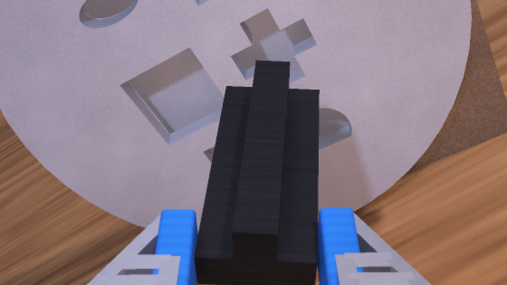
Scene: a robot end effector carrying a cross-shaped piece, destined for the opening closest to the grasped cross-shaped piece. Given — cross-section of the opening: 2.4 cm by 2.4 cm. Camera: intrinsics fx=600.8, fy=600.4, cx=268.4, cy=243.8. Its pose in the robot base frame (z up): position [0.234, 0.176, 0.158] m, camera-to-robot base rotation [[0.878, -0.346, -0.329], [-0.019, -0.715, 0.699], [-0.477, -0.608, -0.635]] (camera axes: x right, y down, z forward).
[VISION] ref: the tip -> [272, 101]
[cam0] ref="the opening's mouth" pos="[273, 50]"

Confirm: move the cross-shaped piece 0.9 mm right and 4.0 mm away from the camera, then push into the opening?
Not yet. Swing the cross-shaped piece's tail end 5 degrees right and 3 degrees toward the camera, pivoting on its tip. Twist it 29 degrees counterclockwise, as seen from its tail end. Then make that move, and slide it straight in.
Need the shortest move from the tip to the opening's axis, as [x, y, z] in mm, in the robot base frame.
[-0.9, 0.0, -4.0]
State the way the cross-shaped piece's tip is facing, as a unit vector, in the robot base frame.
[0.10, 1.00, 0.01]
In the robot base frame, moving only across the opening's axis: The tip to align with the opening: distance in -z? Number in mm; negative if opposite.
4.0
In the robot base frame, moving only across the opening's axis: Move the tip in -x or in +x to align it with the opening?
-x
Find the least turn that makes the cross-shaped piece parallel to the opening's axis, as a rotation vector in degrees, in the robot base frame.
[0, 0, 5]
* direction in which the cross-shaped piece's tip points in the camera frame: [0.06, -0.75, 0.66]
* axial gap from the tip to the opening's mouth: 33.7 mm
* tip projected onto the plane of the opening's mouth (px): [269, 37]
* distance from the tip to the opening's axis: 4.1 mm
